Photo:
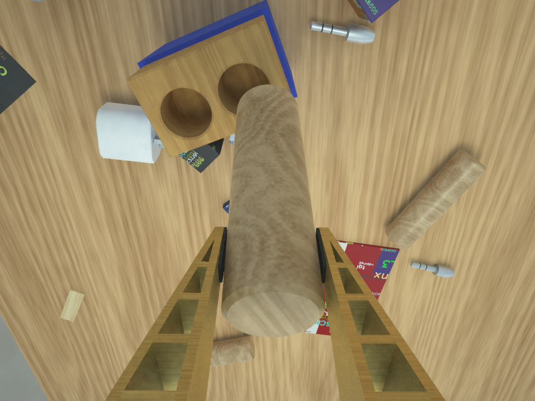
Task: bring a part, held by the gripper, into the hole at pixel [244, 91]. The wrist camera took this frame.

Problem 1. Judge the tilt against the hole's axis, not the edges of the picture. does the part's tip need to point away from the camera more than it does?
yes
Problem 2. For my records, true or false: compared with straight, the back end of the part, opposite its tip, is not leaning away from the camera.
False
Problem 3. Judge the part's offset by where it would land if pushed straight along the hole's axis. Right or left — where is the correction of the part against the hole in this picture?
Left
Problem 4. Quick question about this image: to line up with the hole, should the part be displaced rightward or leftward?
It should be displaced leftward.
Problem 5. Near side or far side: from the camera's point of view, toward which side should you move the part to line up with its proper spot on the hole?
Far side
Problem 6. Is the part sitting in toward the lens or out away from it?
in
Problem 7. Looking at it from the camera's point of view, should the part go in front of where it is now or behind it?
behind
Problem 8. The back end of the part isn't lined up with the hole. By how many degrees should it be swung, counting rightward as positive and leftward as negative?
-2°
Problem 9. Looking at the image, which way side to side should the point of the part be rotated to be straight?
Right
